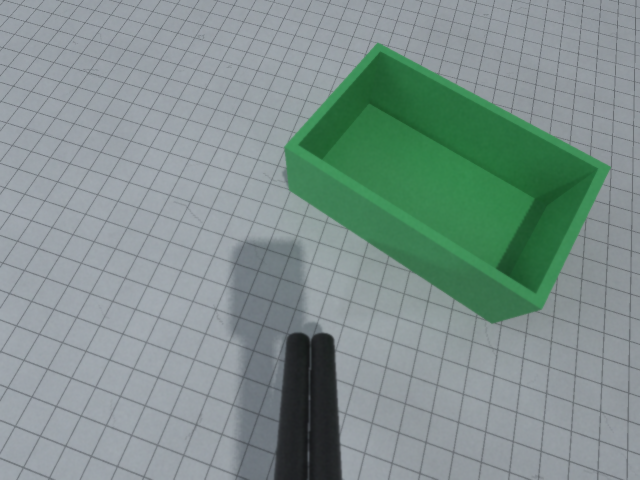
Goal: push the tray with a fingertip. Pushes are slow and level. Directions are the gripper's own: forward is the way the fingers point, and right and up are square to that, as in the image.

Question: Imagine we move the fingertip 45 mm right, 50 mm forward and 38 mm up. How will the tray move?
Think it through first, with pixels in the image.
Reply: The push goes from [310, 354] to [419, 201].
In the image, it goes mostly up.
The center of mass is at [430, 184]. Projected to the push's height, it's at [439, 170].
The push's line passes through the center of mass.
Pushing up, through the center of mass, slides it with almost no turn.
Answer: It slides along with almost no turn.
